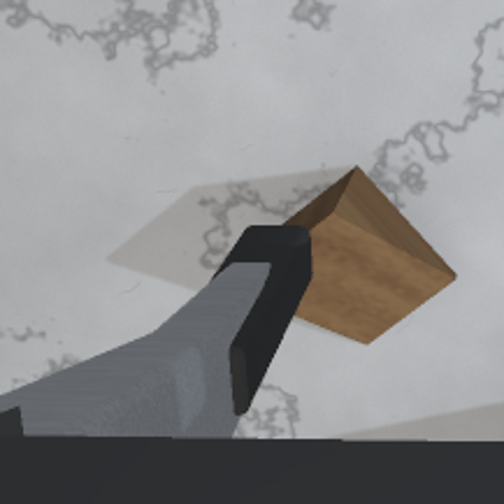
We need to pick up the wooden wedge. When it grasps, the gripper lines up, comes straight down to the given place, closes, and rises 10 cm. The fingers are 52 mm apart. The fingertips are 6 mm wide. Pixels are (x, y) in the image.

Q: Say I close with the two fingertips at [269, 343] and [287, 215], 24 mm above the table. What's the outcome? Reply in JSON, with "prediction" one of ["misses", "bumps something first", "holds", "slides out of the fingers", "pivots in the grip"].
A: {"prediction": "slides out of the fingers"}
